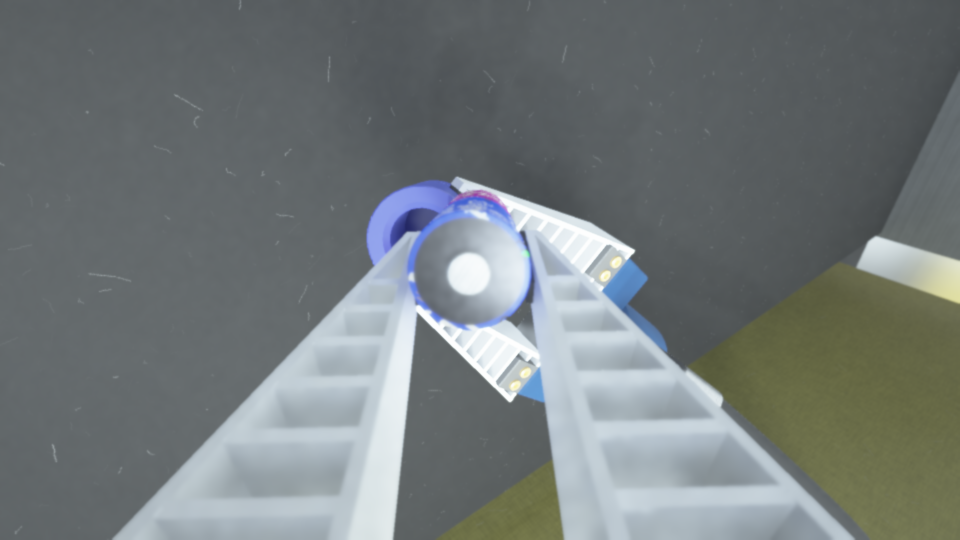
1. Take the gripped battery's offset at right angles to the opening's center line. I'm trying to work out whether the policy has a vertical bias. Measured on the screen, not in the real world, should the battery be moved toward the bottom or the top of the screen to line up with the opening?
Bottom

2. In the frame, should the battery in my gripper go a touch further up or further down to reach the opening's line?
down

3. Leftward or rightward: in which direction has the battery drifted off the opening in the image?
Rightward

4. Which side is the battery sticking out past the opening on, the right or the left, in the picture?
right

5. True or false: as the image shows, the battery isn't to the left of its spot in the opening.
True
